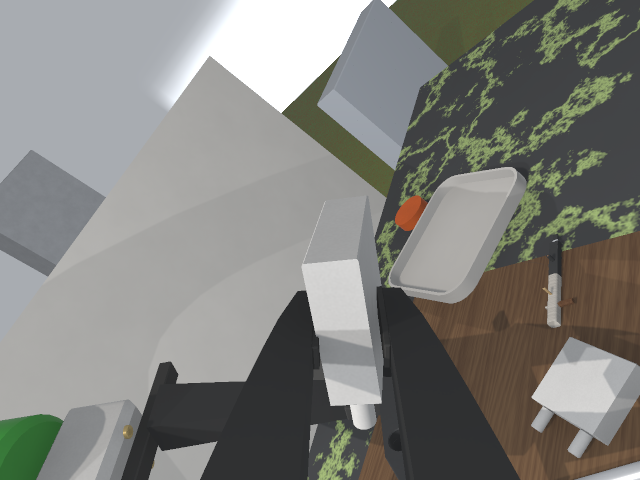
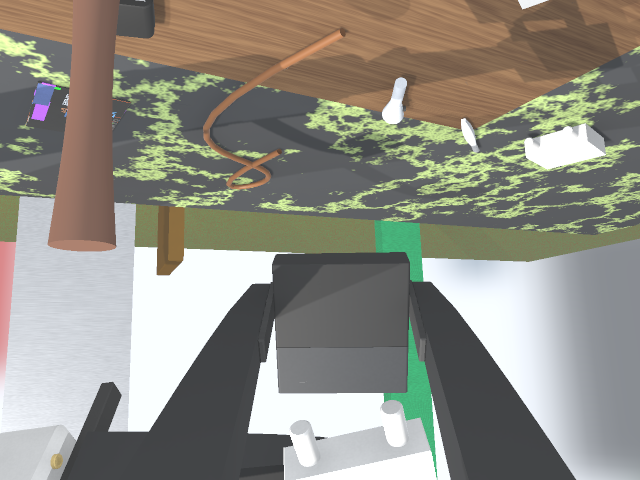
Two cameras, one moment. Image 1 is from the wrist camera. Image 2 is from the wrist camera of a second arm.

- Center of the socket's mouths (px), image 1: (394, 401)
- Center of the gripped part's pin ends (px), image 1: (367, 390)
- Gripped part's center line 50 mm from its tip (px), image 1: (341, 239)
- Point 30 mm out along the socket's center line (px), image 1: (360, 334)
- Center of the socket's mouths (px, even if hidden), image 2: (342, 383)
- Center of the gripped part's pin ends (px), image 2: (345, 417)
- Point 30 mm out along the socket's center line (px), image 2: (343, 471)
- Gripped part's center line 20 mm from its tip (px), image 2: (358, 464)
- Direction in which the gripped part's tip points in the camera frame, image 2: [-0.22, -0.86, -0.46]
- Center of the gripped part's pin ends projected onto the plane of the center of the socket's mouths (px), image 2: (344, 395)
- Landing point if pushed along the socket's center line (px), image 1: (375, 404)
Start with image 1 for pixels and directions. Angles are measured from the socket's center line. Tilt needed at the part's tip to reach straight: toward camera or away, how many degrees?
Away, 7°
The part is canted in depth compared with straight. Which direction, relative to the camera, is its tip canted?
Toward the camera
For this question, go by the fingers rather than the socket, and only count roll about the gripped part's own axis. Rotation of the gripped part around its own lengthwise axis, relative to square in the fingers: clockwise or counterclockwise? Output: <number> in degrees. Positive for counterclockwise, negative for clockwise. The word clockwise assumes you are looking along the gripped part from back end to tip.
-6
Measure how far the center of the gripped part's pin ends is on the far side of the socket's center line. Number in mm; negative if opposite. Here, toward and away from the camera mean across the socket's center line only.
2.4
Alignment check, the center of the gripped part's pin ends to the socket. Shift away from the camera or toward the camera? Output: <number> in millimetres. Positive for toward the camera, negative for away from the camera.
2.4
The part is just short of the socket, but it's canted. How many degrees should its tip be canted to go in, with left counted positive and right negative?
-15°
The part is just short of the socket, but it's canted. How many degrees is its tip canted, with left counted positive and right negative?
+15°
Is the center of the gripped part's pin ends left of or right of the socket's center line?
Left
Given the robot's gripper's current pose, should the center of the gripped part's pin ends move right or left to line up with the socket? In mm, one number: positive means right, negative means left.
5.7
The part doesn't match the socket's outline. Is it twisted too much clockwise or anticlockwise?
clockwise
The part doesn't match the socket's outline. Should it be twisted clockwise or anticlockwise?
anticlockwise
